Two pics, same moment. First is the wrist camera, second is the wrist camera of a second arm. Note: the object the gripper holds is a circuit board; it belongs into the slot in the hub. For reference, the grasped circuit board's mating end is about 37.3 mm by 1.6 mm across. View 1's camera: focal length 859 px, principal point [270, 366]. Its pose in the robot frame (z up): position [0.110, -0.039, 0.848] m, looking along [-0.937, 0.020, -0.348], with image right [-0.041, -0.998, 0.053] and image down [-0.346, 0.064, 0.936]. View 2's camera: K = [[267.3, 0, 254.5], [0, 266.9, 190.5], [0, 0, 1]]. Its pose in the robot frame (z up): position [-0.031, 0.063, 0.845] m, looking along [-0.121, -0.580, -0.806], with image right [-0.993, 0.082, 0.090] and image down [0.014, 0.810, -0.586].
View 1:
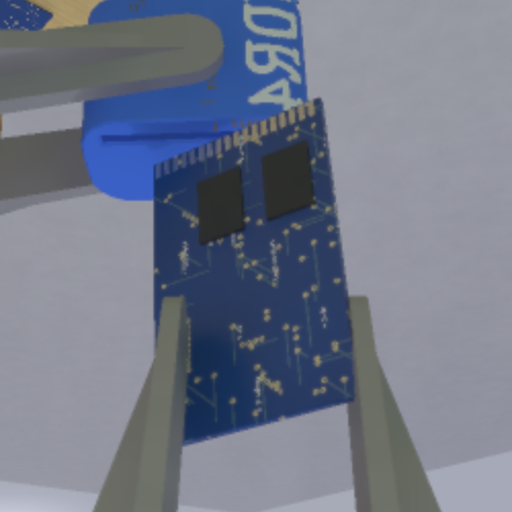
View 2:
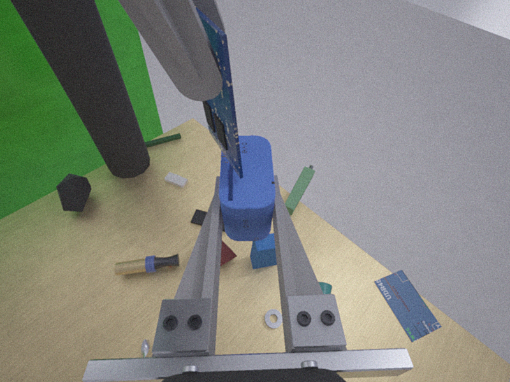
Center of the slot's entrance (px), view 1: [195, 137]
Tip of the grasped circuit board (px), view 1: [235, 134]
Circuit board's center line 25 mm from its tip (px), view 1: [241, 237]
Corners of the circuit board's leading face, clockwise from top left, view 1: [153, 164], [319, 96], [322, 101], [157, 169]
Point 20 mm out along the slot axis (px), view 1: [196, 220]
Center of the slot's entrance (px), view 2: [231, 168]
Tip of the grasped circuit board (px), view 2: [225, 153]
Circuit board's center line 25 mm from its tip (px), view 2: [217, 112]
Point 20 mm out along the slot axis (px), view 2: [228, 138]
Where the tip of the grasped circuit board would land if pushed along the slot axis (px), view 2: [225, 156]
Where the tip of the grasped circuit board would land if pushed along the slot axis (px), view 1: [234, 126]

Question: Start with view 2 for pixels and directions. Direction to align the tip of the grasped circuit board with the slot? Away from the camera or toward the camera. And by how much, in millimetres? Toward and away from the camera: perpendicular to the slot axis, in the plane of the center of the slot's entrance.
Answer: 8.3 mm toward

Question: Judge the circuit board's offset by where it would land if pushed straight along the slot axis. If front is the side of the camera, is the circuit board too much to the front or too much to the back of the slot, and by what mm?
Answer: Too much to the back, 8.3 mm.

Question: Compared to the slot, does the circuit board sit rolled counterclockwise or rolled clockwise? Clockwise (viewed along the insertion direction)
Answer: Counterclockwise

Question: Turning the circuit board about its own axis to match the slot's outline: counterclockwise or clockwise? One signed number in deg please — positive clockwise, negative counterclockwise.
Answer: 27

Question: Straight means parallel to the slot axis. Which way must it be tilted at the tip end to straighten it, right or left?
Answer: left

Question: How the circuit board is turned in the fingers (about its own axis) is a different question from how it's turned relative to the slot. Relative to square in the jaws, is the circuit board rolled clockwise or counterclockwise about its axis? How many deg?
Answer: 27° counterclockwise

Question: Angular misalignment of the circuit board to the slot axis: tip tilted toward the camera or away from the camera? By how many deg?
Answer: 1° toward

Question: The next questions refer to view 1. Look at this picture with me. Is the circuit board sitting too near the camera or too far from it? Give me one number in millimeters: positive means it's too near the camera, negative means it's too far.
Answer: +3.3 mm

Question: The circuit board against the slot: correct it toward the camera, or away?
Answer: away
